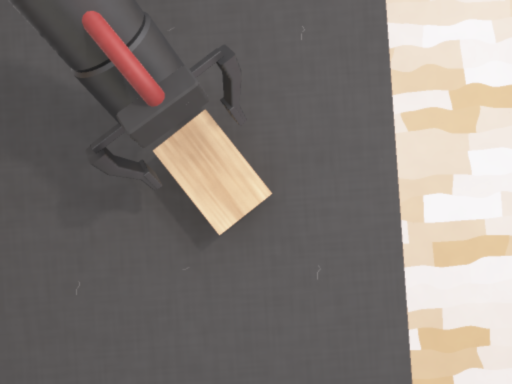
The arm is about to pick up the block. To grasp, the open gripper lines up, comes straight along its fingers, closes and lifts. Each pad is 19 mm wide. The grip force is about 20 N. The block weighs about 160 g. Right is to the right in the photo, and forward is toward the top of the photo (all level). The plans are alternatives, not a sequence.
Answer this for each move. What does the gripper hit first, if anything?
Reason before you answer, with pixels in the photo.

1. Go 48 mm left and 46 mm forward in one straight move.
Path of the gripper's tip: [197, 150] to [144, 99]
Height above the table: 48 mm to 48 mm
Nothing is in the way.
Answer: Nothing

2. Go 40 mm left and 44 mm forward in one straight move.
Path of the gripper's tip: [197, 150] to [153, 101]
Height above the table: 48 mm to 48 mm
Nothing is in the way.
Answer: Nothing

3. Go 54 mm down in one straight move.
Path of the gripper's tip: [197, 150] to [203, 155]
Height above the table: 48 mm to -5 mm
After 42 mm, a finger hits the table at [163, 175].
Answer: The table

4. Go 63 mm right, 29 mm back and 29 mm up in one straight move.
Path of the gripper's tip: [197, 150] to [267, 181]
Height above the table: 48 mm to 77 mm
Nothing is in the way.
Answer: Nothing
